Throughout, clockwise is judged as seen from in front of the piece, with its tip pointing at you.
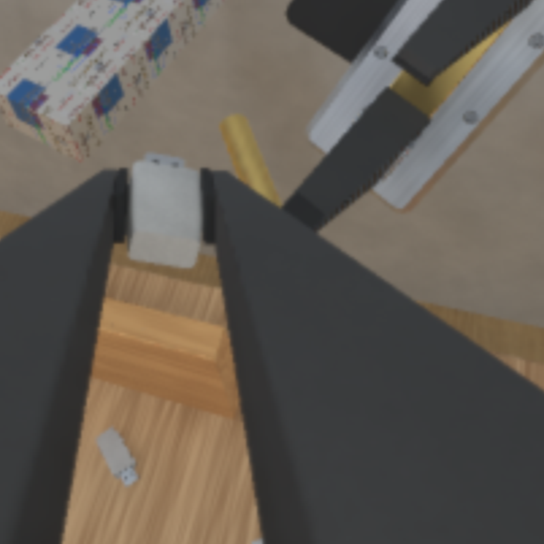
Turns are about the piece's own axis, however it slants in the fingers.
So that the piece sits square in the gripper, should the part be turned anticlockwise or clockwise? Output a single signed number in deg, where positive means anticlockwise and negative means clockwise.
-10.7
